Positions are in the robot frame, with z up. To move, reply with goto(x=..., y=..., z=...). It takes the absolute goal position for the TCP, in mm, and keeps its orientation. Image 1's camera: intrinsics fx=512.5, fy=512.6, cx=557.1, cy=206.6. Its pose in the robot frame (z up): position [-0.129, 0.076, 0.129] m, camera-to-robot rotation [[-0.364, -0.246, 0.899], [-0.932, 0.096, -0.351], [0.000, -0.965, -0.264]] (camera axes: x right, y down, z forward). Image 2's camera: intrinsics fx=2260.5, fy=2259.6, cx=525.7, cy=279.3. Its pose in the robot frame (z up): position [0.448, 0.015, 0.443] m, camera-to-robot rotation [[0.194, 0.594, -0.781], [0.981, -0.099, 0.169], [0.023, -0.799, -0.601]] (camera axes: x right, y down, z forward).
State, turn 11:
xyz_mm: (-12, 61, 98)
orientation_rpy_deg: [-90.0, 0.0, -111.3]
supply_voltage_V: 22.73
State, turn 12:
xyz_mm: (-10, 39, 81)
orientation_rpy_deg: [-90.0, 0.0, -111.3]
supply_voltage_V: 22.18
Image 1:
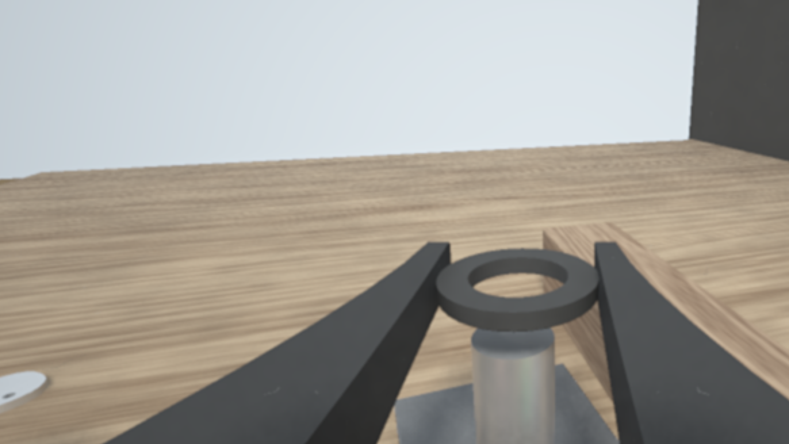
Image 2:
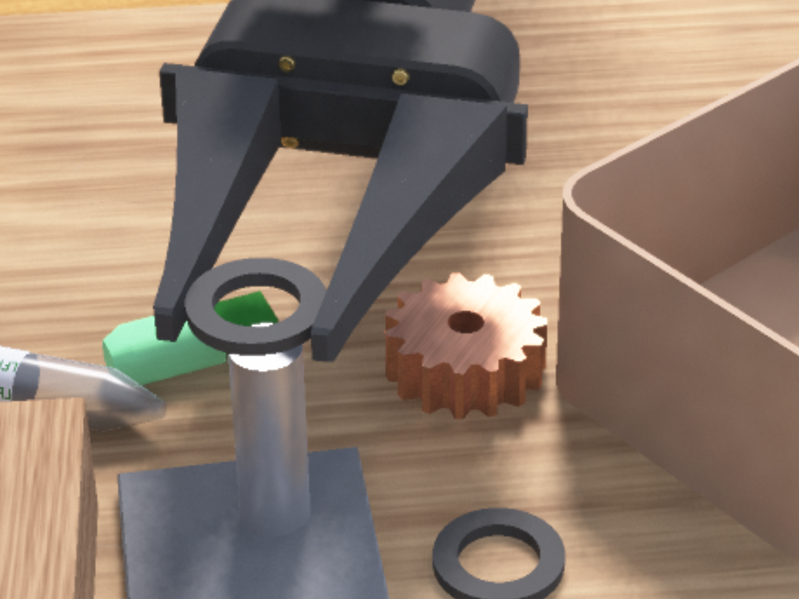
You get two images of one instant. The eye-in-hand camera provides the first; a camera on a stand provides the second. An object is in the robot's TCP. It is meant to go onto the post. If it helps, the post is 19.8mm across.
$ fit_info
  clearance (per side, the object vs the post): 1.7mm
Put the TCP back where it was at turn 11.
goto(x=-12, y=61, z=98)
